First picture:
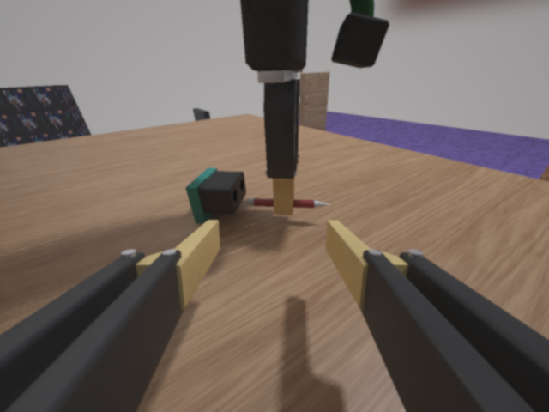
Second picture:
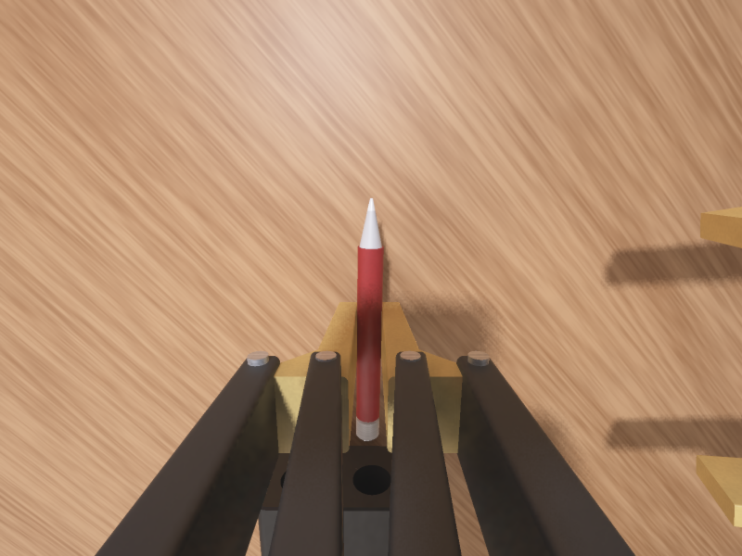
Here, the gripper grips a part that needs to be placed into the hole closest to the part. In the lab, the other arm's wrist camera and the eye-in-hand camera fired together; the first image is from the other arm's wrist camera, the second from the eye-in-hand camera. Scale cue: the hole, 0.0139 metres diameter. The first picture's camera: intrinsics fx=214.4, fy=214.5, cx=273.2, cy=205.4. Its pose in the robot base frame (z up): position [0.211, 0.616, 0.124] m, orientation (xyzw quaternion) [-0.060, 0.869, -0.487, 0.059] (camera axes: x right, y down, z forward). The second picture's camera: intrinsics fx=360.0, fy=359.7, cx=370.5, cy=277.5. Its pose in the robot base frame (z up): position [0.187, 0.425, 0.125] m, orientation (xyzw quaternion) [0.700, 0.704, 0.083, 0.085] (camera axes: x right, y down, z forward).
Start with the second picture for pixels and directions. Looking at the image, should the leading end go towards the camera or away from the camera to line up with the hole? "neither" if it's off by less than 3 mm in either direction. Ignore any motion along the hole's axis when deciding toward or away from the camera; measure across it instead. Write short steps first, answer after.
The second picture: leading end at [367, 434], hole at [372, 479]
The first picture: leading end at [247, 202], hole at [235, 195]
Let g be the gap along the axis, d the offset away from the second picture's camera, and s the offset to the right in the second picture
s ≈ -1.7 mm
In the second picture it looks 14.6 mm out along the axis: 0.73 g + 0.68 d + 0.01 s = 14.6
In the first picture it looks 6.8 mm across the axis (down is positive): 0.87 d + 0.49 s = 6.8
Solving: g = 11.9 mm, d = 8.8 mm
=> towards

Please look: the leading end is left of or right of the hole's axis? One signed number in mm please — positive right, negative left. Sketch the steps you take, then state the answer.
Leading end at [367, 434], hole at [372, 479]
Gap along the axis ≈ 11.8 mm
Pushed straight in, it lands at [367, 461]
Its miss has a component of 4.6 px left
Scale that way ≈ 2.69 px/mm
Offset = 4.6 / 2.69 = 1.7 mm
=> -1.7

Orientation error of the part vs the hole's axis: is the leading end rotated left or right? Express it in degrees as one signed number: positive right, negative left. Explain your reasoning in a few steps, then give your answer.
Leading end at [367, 434]
50 mm back along its center line: [369, 309]
If it were straight, that would be at [367, 308]
The difference has a component of 1.8 px right
At about 2.93 px/mm, that's 1.8 / 2.93 = 0.6 mm
Its back end leans asin(0.6 / 50) = 1° that way, so its leading end points left
=> -1

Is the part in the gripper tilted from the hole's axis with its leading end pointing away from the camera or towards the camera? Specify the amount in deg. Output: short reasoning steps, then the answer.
Leading end at [367, 434]
50 mm back along its center line: [369, 309]
If it were straight, that would be at [367, 308]
The difference has a component of 1.3 px towards the camera
At about 0.94 px/mm, that's 1.3 / 0.94 = 1.4 mm
Its back end leans asin(1.4 / 50) = 2° that way, so its leading end points away from the camera
=> 2° away

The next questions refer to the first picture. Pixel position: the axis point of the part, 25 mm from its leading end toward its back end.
[269, 202]

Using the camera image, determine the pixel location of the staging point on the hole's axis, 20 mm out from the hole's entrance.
[253, 196]

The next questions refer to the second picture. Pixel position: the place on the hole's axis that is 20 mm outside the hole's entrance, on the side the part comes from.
[372, 431]

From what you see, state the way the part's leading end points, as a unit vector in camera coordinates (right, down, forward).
[-0.02, 0.96, 0.26]

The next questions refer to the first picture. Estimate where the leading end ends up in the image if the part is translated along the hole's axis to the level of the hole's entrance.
[236, 201]

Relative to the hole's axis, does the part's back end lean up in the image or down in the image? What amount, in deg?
1° up

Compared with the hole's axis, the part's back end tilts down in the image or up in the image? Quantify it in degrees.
1° up

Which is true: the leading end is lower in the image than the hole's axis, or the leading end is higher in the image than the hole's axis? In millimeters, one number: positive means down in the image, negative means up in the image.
6.7

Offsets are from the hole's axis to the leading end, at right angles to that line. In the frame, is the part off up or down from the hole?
down
